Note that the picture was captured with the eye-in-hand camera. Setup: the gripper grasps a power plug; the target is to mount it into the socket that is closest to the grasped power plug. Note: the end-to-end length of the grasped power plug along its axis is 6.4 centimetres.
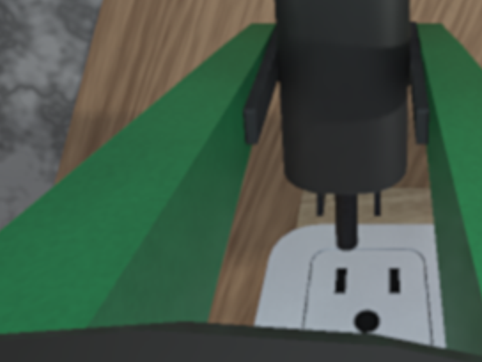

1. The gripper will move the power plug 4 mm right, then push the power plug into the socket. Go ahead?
Yes. It's already straight, so go ahead.
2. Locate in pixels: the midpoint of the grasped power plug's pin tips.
(348, 224)
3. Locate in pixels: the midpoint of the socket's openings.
(367, 298)
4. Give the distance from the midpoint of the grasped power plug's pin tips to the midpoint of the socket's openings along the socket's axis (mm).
21 mm
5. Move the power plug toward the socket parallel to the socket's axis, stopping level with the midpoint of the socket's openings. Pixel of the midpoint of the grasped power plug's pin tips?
(349, 298)
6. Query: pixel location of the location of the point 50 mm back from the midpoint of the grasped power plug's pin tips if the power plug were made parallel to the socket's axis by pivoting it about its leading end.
(344, 12)
